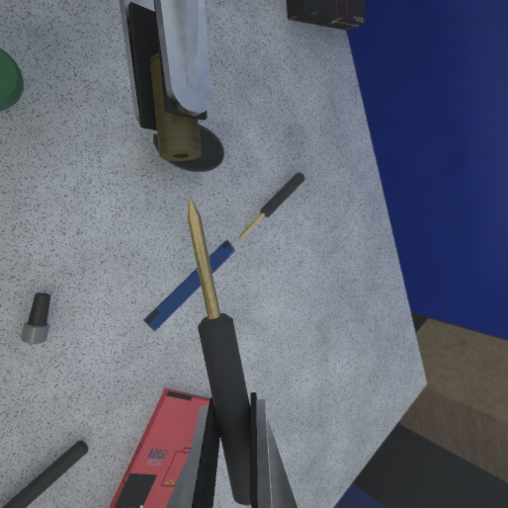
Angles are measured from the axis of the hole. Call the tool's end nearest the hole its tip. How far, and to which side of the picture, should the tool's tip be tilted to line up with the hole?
6° to the right
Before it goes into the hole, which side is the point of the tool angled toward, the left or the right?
It's angled toward the left.
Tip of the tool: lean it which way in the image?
Right
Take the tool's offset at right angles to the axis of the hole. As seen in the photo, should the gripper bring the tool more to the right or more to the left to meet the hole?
It should bring it more to the left.
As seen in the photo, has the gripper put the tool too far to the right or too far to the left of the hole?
It has put it too far to the right.
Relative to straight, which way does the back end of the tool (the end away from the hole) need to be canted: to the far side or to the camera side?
Camera side
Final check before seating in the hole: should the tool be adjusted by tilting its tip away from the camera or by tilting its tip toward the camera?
It should be adjusted by tilting its tip 7° away from the camera.
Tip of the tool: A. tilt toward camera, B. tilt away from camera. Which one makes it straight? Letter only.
B
